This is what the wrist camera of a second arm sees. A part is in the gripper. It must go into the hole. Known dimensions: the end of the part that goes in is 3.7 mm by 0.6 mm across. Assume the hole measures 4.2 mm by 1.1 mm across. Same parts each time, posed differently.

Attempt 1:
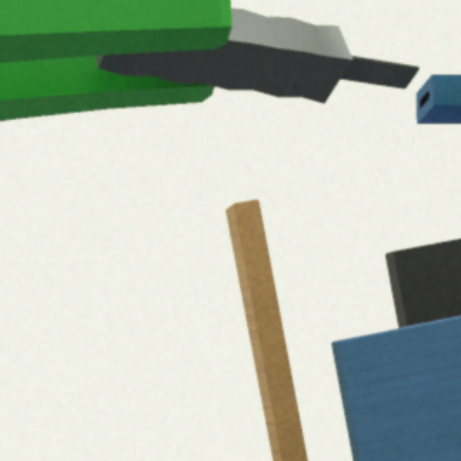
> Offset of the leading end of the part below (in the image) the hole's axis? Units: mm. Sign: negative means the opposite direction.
-2.7
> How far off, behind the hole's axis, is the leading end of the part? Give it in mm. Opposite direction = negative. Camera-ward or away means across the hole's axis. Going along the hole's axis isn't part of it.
-1.8
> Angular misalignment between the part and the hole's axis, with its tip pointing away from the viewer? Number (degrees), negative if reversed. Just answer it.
19.8
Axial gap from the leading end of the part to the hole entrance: 2.3 mm

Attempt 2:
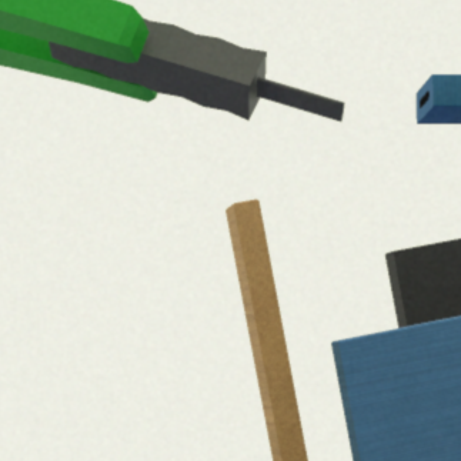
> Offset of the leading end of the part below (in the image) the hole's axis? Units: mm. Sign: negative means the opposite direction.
1.7
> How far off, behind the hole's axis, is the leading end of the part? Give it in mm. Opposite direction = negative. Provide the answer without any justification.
0.7
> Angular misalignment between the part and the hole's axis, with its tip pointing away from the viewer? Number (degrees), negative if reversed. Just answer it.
-20.7
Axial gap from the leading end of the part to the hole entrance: 10.3 mm

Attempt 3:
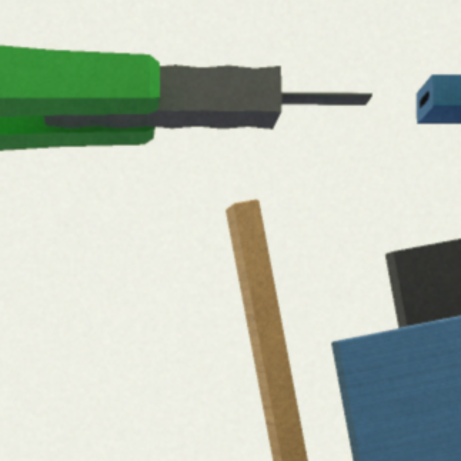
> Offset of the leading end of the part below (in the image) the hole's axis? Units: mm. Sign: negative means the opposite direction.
0.0
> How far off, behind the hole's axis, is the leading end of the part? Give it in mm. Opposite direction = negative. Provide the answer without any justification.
0.0
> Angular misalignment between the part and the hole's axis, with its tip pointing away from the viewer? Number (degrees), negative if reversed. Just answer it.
0.0
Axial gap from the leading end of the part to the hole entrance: 7.2 mm

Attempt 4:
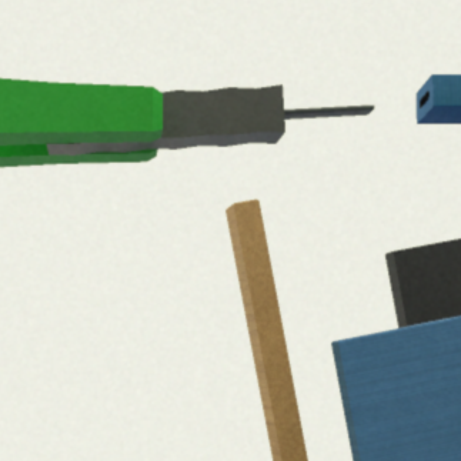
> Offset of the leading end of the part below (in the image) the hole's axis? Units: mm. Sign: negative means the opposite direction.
1.3
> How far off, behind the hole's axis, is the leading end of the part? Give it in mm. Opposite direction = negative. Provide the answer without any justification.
-0.5
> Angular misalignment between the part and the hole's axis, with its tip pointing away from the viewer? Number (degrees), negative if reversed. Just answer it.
1.4
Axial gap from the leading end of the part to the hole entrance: 7.0 mm

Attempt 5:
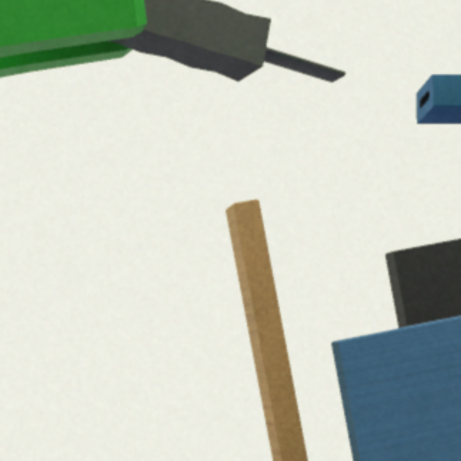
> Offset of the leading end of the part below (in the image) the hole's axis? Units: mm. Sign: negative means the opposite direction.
-2.7
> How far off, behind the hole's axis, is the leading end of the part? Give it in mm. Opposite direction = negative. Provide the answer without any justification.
-2.0
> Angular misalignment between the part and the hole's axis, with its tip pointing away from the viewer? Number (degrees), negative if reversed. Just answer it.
13.9
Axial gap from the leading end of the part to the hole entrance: 11.7 mm

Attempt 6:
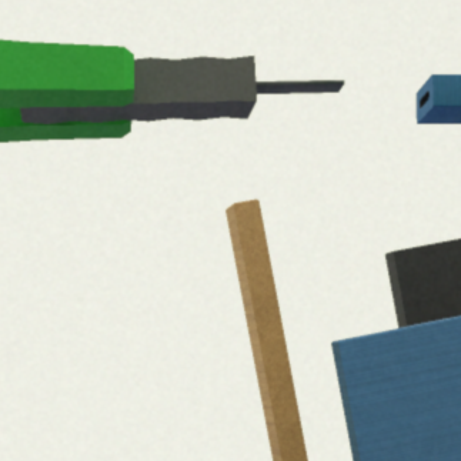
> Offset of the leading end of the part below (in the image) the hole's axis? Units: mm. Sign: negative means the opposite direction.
-1.6
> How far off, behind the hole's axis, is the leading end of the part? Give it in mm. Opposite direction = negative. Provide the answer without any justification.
2.4
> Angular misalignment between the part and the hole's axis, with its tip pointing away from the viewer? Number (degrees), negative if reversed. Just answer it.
2.4
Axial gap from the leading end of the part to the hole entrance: 10.4 mm

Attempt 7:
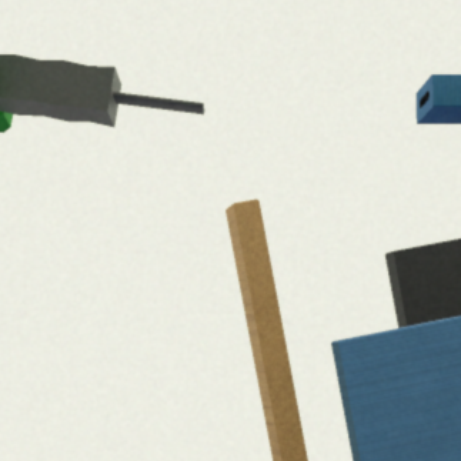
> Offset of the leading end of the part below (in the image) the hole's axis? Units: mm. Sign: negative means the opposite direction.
1.4
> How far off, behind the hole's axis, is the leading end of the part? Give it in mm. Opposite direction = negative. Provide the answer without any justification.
2.3
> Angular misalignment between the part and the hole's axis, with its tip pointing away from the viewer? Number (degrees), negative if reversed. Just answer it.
-10.2
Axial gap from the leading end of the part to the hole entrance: 28.4 mm

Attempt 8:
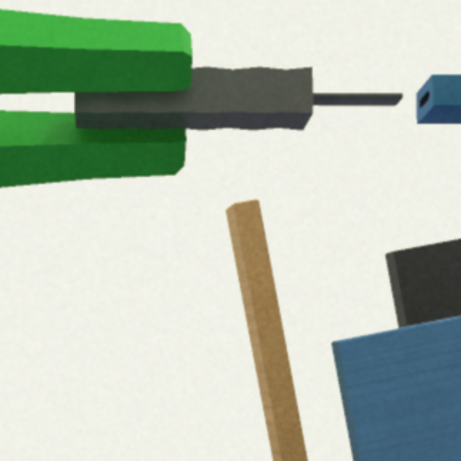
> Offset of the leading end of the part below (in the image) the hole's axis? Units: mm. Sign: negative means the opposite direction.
0.0
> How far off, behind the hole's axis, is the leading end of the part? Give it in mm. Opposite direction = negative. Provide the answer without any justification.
0.0
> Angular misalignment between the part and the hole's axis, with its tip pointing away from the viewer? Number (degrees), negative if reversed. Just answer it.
-0.1
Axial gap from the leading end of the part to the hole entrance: 3.2 mm
